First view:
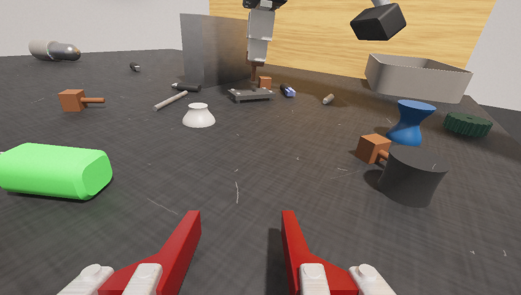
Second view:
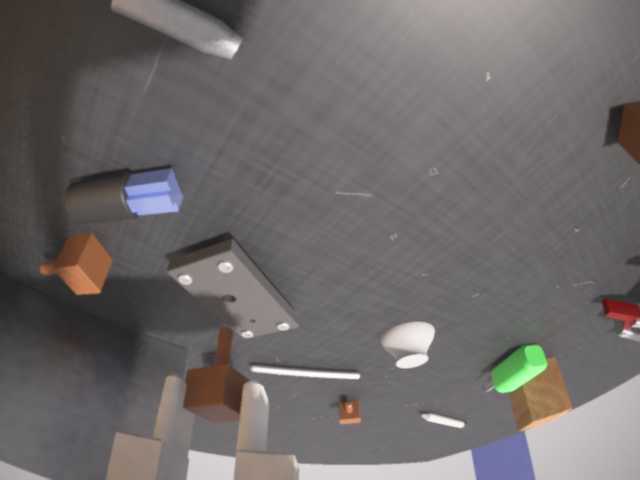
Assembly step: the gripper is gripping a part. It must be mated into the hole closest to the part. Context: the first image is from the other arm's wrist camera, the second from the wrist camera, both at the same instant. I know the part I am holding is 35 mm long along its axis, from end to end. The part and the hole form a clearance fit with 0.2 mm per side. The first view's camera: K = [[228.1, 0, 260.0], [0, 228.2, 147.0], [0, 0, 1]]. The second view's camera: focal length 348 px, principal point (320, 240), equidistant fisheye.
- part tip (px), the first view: (252, 81)
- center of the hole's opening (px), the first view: (254, 90)
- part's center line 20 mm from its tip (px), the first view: (254, 65)
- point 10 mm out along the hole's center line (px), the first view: (254, 83)
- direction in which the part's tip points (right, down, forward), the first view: [-0.13, 0.88, 0.46]
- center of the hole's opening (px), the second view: (228, 299)
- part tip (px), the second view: (226, 329)
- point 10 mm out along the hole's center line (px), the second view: (226, 320)
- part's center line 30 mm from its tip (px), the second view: (218, 401)
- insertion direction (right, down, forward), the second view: [-0.04, -0.73, 0.69]
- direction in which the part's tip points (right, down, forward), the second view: [-0.05, -0.69, 0.73]
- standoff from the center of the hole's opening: 12.6 mm
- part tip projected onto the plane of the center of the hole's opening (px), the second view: (229, 302)
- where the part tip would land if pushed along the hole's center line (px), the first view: (252, 90)
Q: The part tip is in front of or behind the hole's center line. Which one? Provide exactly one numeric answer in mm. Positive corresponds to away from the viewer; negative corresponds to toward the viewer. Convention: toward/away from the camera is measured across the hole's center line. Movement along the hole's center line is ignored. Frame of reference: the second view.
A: 2.3
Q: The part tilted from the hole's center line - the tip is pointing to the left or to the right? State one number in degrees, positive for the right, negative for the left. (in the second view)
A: 1
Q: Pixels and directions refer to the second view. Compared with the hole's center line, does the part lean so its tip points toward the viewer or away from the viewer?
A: away
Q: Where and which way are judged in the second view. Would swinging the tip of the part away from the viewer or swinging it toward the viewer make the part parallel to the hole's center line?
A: toward
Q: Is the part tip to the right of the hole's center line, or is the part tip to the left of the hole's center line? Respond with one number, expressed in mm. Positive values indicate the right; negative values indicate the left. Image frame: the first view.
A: -2.4
